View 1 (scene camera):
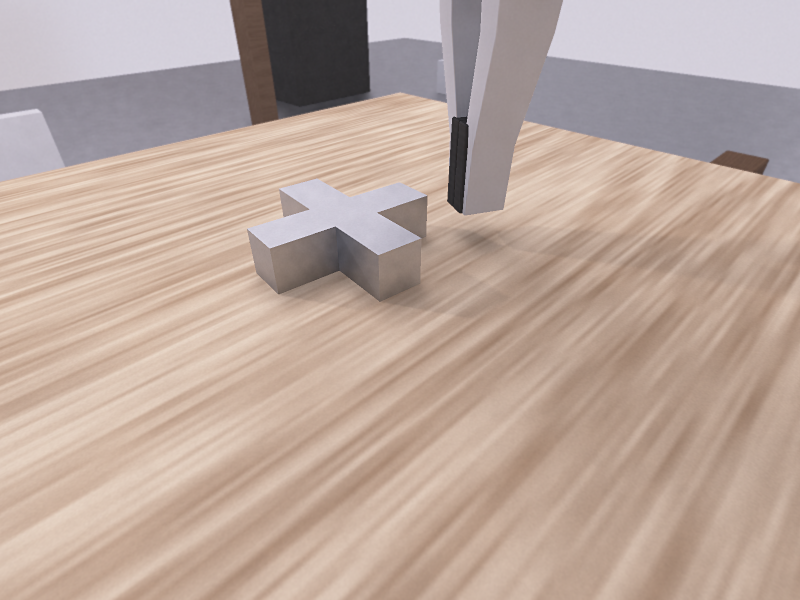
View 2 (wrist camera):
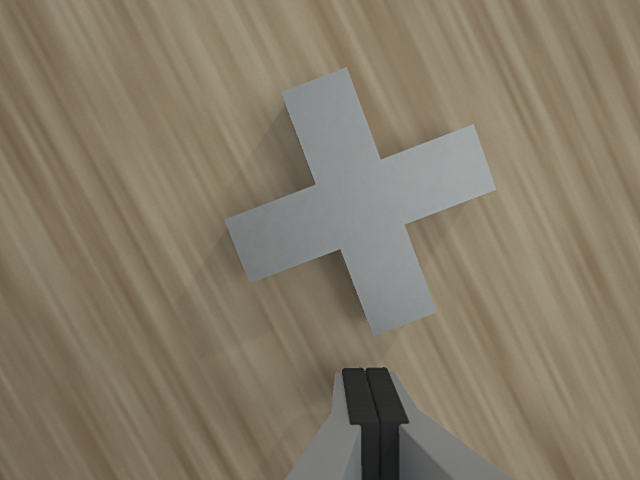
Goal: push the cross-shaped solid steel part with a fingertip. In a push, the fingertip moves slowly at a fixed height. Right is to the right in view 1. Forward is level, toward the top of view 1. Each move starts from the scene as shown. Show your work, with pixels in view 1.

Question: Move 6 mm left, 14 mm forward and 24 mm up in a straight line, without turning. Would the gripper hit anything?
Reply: Path of the gripper's tip: (475, 204) to (462, 140)
Height above the table: 13 mm to 37 mm
Nothing is in the way.
Answer: No.

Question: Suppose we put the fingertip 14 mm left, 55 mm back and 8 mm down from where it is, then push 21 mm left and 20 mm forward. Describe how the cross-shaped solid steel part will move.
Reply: Center of mass: (344, 232)
Path: (453, 291) to (394, 262)
Looking along the push, its line passes 3 mm right of the center of mass.
That leaves almost no lever to turn it.
Answer: It slides along with almost no turn.
